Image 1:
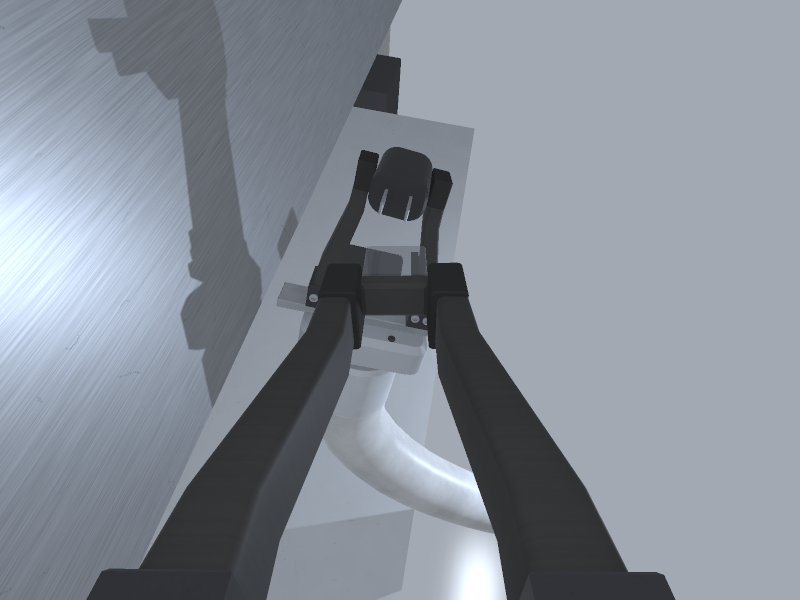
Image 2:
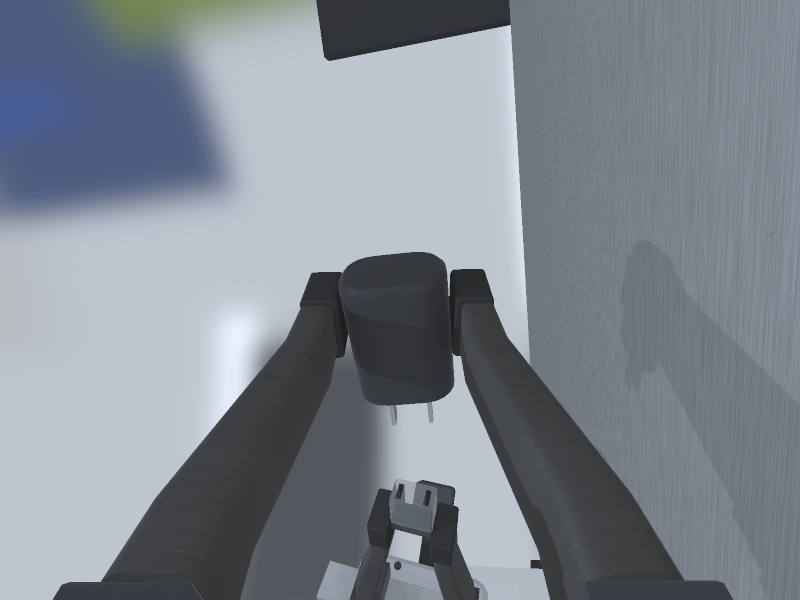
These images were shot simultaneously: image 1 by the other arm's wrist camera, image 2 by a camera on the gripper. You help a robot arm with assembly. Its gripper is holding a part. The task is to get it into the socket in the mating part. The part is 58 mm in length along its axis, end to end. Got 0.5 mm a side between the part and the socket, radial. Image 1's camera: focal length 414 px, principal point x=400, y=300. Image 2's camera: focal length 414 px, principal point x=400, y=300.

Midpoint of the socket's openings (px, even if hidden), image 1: x=396, y=261
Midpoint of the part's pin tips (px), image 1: x=393, y=212
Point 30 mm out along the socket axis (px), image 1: x=397, y=224
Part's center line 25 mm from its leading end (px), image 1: x=399, y=191
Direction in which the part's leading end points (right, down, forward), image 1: [-0.11, 0.60, -0.79]
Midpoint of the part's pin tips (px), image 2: x=412, y=417
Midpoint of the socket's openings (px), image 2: x=413, y=494
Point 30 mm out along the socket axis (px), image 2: x=412, y=452
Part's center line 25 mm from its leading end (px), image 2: x=404, y=361
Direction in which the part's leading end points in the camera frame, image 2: [0.12, 0.86, 0.50]
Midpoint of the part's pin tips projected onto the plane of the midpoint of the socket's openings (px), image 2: x=414, y=513
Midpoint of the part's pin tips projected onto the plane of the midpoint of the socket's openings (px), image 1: x=389, y=281
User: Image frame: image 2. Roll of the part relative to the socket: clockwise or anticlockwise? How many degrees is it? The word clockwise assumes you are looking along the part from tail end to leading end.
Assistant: 15° anticlockwise
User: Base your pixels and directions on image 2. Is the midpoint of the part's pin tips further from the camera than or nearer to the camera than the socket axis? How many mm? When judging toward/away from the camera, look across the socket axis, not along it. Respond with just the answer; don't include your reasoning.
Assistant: 8.7 mm nearer
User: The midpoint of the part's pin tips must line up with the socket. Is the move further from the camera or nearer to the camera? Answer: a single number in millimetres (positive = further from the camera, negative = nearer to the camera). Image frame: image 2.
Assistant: 8.7
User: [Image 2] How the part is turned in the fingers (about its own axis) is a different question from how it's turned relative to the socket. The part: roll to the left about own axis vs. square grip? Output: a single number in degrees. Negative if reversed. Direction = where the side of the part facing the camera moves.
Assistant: 0
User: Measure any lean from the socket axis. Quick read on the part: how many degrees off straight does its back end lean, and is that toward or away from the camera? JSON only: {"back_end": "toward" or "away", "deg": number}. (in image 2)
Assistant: {"back_end": "away", "deg": 4}
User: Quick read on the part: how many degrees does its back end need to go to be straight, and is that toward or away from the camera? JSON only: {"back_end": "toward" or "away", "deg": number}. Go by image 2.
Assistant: {"back_end": "toward", "deg": 4}
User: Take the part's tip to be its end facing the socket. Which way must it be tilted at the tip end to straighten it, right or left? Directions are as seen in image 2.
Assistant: left
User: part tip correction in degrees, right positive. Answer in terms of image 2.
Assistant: -5
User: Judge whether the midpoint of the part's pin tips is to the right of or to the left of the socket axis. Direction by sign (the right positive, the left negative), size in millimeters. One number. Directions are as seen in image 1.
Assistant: -2.0
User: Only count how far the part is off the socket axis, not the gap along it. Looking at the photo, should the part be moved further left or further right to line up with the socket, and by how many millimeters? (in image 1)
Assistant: Further right, 2.0 mm
